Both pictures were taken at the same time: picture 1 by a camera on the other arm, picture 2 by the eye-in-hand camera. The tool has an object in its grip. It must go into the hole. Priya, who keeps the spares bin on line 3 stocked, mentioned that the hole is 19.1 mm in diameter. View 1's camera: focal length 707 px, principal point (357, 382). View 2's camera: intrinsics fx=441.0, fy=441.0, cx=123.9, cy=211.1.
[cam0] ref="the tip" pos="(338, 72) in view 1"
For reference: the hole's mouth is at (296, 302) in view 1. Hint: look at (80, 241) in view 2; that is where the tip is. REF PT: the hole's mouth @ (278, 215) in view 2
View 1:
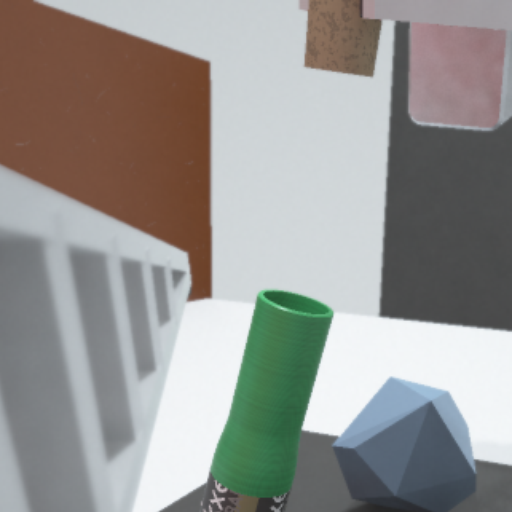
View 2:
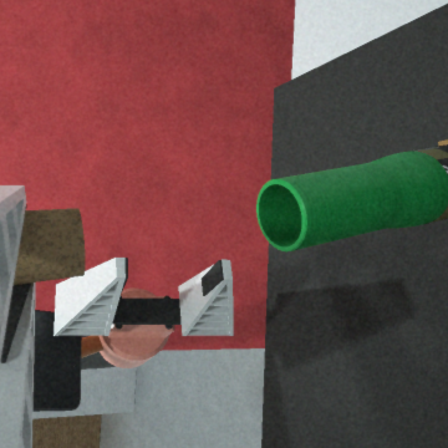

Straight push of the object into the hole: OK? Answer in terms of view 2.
Not yet. Swing the object's rear end 6 deg down in the image and 7 deg closer to the camera, pivoting on its tip. Shift the object 4 mm down in the image and 2 mm closer to the camera. Then slide it straight in.
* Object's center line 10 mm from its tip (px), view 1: (343, 28)
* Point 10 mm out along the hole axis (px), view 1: (305, 268)
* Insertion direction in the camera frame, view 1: [-0.27, 0.91, 0.32]
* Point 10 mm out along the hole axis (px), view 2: (251, 221)
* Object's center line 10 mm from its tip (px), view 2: (41, 245)
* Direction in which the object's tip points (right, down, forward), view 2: [0.98, -0.07, 0.21]
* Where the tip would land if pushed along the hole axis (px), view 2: (271, 204)
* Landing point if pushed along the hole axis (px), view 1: (281, 299)
